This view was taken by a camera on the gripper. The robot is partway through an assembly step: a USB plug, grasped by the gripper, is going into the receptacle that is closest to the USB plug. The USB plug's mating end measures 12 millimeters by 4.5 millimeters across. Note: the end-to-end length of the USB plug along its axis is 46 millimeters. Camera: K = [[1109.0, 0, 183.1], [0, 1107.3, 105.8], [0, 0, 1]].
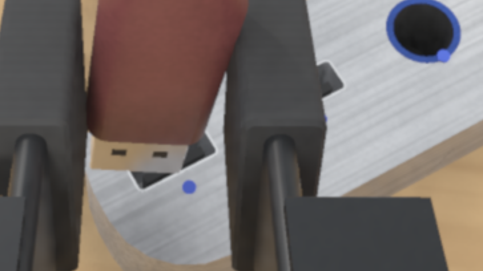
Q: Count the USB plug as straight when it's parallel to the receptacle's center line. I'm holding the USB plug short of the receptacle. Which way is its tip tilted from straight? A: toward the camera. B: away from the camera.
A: A
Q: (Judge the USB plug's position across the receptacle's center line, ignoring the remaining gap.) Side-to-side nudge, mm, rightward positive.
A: 4.9 mm
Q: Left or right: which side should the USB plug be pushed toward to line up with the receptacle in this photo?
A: right
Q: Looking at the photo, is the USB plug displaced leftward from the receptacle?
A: Yes
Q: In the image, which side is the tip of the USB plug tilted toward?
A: Left
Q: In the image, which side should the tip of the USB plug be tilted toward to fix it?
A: Right
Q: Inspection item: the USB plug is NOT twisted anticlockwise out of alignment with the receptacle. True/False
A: True
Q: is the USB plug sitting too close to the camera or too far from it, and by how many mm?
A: too close to the camera, 4.5 mm
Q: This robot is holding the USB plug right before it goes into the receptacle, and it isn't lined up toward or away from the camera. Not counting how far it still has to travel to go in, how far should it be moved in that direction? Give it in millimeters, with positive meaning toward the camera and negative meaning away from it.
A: -4.5 mm
